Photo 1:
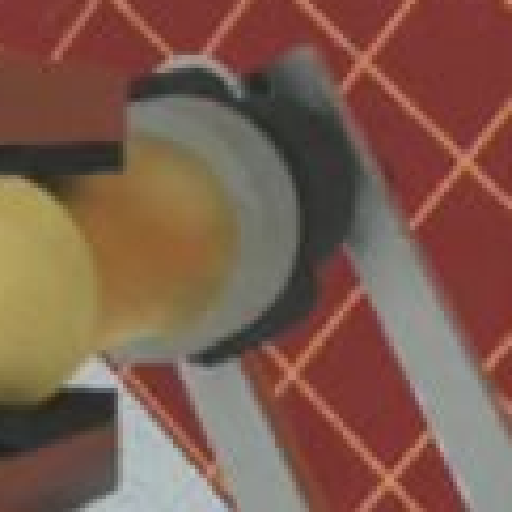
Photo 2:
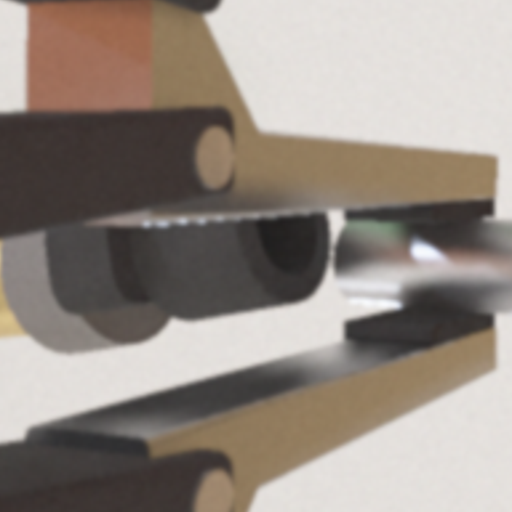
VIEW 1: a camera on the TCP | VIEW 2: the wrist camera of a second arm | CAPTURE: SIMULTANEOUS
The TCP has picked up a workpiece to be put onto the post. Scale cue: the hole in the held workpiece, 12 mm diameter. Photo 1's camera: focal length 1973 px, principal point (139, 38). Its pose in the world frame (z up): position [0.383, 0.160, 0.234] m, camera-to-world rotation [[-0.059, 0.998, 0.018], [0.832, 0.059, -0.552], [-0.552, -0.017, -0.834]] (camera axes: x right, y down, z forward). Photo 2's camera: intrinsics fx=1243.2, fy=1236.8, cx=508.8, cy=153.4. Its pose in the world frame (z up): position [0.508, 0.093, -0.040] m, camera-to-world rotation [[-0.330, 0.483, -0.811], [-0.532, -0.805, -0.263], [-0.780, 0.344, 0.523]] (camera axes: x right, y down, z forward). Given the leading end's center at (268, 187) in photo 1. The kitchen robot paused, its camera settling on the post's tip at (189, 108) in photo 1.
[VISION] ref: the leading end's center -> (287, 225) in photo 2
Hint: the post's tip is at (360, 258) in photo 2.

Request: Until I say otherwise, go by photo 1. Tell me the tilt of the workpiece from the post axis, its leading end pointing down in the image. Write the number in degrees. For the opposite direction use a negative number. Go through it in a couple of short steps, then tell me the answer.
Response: Leading end at (268, 187)
50 mm back along its center line: (70, 260)
If it were straight, that would be at (149, 140)
The difference has a component of 117.3 px down in the image
At about 13.02 px/mm, that's 117.3 / 13.02 = 9.0 mm
Its rear end leans asin(9.0 / 50) = 10° that way, so its leading end points up in the image
So: -10

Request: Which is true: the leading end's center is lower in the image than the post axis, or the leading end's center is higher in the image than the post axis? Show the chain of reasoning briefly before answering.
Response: Leading end at (268, 187), post at (189, 108)
Gap along the axis ≈ 2.1 mm
Pushed straight on, it lands at (272, 188)
Its miss has a component of 81.8 px down in the image
Scale that way ≈ 9.73 px/mm
Offset = 81.8 / 9.73 = 8.4 mm
So: lower

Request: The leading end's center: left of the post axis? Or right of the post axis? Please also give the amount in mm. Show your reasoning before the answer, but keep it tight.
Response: Leading end at (268, 187), post at (189, 108)
Gap along the axis ≈ 2.1 mm
Pushed straight on, it lands at (272, 188)
Its miss has a component of 82.0 px right
Scale that way ≈ 9.49 px/mm
Offset = 82.0 / 9.49 = 8.6 mm
So: right, 8.6 mm
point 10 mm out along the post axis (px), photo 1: (167, 97)
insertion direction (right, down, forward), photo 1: [0.25, 0.14, 0.96]
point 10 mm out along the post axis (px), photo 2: (299, 254)
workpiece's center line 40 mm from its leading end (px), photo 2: (40, 276)
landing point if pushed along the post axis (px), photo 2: (301, 226)

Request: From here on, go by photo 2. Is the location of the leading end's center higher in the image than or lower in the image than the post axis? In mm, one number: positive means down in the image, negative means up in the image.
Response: -3.5

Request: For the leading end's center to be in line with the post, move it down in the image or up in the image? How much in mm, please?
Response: down, 3.5 mm
